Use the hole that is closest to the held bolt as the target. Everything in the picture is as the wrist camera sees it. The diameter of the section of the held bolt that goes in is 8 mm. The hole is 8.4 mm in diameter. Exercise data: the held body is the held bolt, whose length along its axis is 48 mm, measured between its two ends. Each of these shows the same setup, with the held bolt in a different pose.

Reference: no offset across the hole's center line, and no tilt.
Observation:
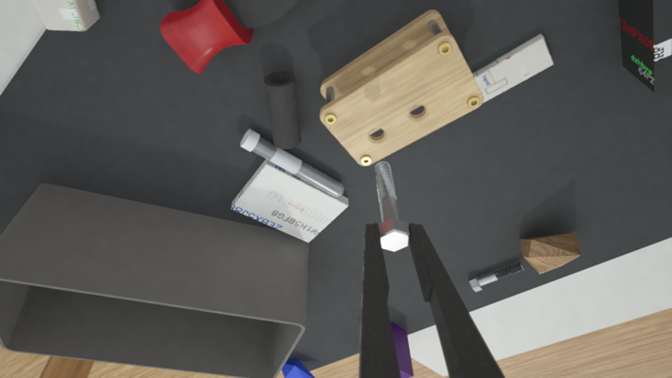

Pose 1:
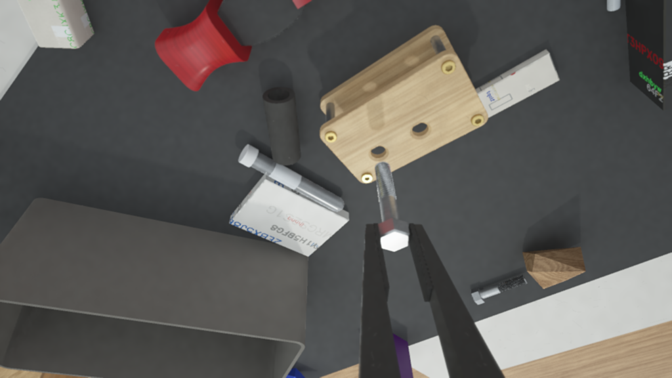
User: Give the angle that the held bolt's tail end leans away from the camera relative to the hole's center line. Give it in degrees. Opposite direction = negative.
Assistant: 0
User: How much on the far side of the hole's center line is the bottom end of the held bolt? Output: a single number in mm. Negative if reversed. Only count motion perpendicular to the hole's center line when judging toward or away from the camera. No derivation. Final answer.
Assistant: -3.7

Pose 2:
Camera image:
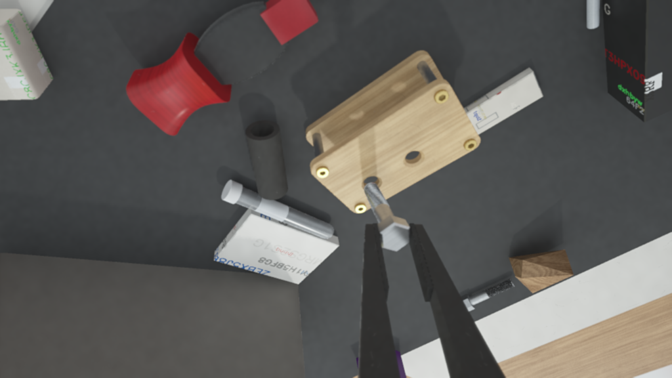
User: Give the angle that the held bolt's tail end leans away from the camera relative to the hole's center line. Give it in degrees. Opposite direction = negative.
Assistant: -18
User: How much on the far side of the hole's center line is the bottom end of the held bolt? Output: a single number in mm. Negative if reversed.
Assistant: 1.7

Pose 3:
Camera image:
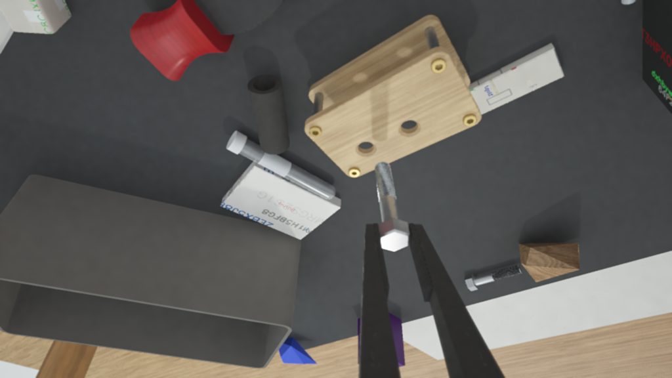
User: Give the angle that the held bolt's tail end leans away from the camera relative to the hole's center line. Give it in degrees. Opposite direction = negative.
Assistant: -5
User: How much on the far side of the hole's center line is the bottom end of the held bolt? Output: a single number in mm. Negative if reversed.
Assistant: 2.3
